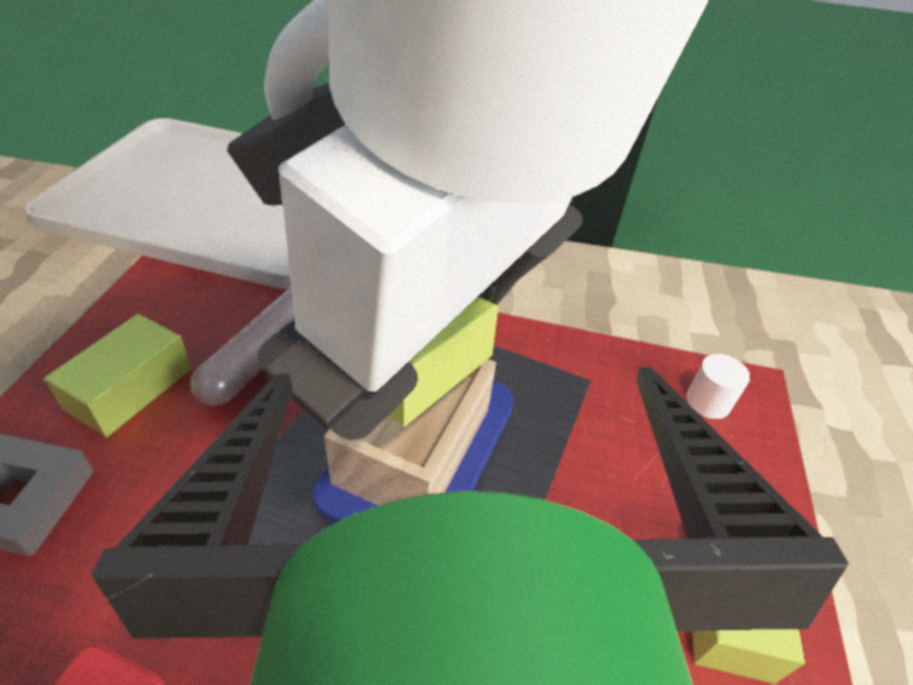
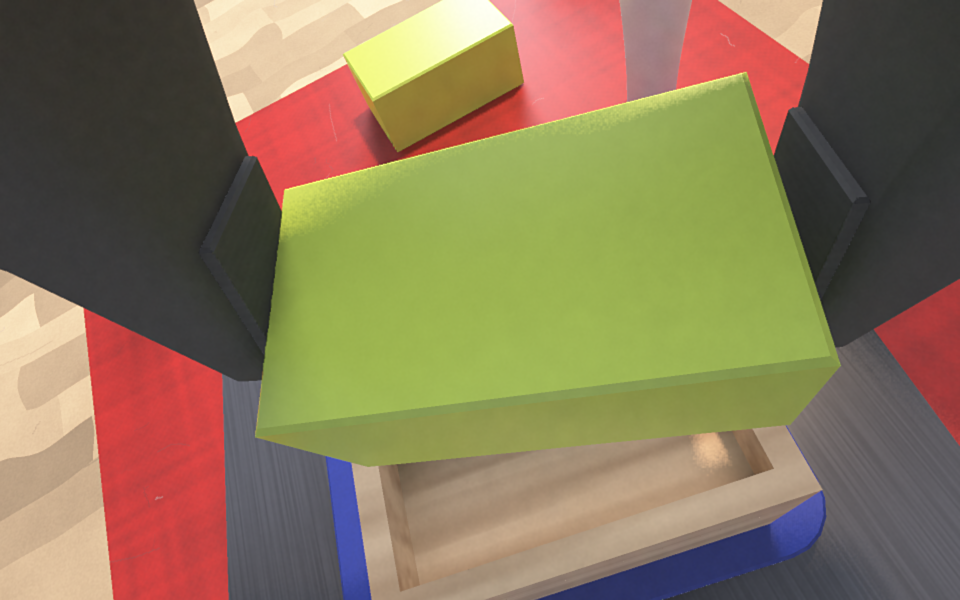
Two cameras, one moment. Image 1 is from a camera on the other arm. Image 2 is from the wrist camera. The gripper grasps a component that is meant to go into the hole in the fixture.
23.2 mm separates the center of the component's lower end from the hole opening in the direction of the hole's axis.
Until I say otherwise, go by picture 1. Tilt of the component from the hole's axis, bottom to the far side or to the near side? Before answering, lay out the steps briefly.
Bottom at (420, 371)
10 mm back along its center line: (421, 352)
If it were straight, that would be at (421, 355)
The difference has a component of 2.4 px to the far side
At about 1.83 px/mm, that's 2.4 / 1.83 = 1.3 mm
Its top leans asin(1.3 / 10) = 7° that way, so its bottom points to the near side
Final answer: near side

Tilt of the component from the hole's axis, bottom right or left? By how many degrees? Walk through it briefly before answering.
Bottom at (420, 371)
10 mm back along its center line: (421, 352)
If it were straight, that would be at (421, 355)
The difference has a component of 0.1 px left
At about 2.53 px/mm, that's 0.1 / 2.53 = 0.0 mm
Its top leans asin(0.0 / 10) = 0° that way
Final answer: 0 degrees

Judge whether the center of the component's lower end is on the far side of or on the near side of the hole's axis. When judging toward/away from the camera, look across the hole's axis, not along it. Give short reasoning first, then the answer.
Picture 1: bottom at (420, 371), hole at (415, 396)
Picture 2: bottom at (547, 336), hole at (545, 419)
Let g be the gap along the axis, d the offset away from picture 1's camera, and s the offset to the right in picture 1
s ≈ 1.6 mm
In picture 1 it looks 10.2 mm out along the axis: 0.63 g + 0.77 d = 10.2
In picture 2 it looks 4.9 mm across the axis (right is positive): -0.93 d - 0.37 s = 4.9
Solving: g = 23.4 mm, d = -5.9 mm
Final answer: near side

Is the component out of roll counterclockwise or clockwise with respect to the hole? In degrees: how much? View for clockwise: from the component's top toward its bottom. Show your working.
Across its bottom, its midline runs from (392, 356) to (449, 388)
Matched to the hole, that would run from (387, 360) to (454, 383)
So it's rolled about 14° clockwise
Final answer: 14 degrees clockwise

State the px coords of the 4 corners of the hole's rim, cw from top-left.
(409, 338), (482, 365), (423, 467), (340, 432)

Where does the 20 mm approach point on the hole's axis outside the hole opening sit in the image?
(416, 366)

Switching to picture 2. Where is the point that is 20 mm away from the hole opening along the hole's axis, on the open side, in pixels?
(528, 379)

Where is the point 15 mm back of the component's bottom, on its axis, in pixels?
(522, 296)

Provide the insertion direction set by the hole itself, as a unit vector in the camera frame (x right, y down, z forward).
[0.22, 0.47, 0.85]

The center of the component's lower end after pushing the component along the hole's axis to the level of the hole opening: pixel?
(562, 391)

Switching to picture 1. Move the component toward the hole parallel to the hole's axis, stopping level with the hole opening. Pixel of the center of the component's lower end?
(418, 407)
